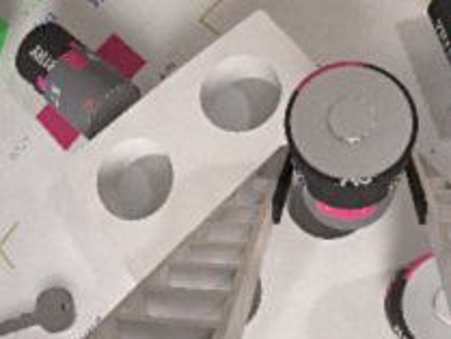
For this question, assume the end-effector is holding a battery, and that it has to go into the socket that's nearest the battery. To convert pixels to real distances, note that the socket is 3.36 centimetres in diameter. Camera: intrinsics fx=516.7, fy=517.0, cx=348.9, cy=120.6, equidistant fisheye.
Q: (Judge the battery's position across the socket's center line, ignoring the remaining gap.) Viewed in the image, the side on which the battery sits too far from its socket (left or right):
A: Right
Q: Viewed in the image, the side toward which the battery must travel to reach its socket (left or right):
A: Left
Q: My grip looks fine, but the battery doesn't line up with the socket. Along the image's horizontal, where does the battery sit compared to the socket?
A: To the right of it.
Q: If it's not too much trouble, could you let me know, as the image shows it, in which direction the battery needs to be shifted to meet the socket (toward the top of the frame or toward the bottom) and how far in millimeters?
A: Toward the bottom of the frame, 2 mm
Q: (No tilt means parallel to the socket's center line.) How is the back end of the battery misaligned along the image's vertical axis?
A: Tilted up
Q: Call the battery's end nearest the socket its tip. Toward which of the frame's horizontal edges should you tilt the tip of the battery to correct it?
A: Toward the top edge
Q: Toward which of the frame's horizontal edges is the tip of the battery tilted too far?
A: Toward the bottom edge
